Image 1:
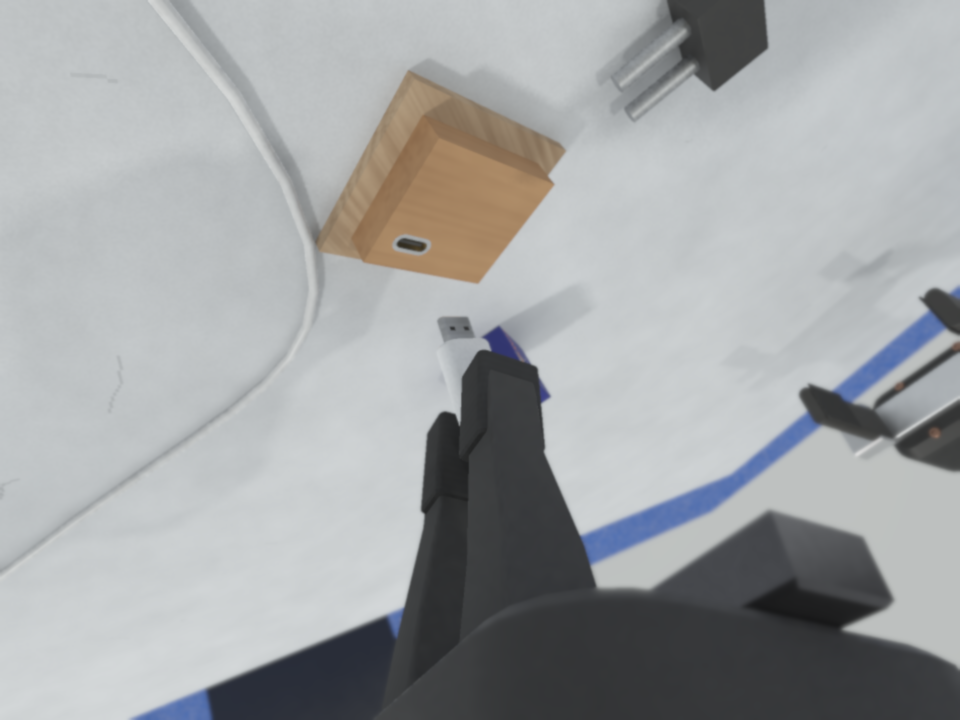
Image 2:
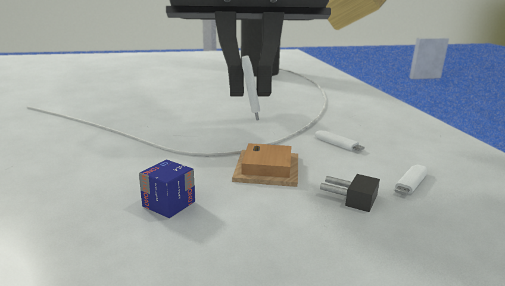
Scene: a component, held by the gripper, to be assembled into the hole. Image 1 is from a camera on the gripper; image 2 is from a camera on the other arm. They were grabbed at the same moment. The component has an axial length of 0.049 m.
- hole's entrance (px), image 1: (412, 245)
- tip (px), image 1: (452, 318)
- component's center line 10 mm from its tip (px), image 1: (465, 357)
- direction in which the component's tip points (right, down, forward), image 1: [-0.31, -0.88, 0.37]
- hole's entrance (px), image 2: (256, 148)
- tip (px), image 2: (257, 118)
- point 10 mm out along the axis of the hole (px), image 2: (256, 137)
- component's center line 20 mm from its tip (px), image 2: (252, 94)
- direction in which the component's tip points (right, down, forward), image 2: [0.19, 0.91, 0.37]
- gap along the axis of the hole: 25.2 mm
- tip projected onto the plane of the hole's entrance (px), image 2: (256, 148)
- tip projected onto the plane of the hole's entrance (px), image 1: (411, 245)
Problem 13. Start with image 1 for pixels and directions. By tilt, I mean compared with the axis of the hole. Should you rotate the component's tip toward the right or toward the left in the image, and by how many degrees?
Toward the left, 9.5°
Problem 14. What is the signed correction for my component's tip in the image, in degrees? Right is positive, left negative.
-9.5°
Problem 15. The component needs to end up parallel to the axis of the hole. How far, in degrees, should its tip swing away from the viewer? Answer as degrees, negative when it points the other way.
7.6
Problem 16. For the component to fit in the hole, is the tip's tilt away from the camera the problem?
No
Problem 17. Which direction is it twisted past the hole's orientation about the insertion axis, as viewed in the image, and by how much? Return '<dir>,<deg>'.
counterclockwise,10.8
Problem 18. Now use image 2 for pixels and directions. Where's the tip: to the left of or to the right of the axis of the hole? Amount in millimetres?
0.0 mm
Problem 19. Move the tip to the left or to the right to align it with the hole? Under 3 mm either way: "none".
none
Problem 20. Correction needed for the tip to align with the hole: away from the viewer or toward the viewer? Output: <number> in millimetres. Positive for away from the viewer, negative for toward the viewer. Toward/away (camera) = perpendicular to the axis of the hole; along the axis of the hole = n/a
-0.1
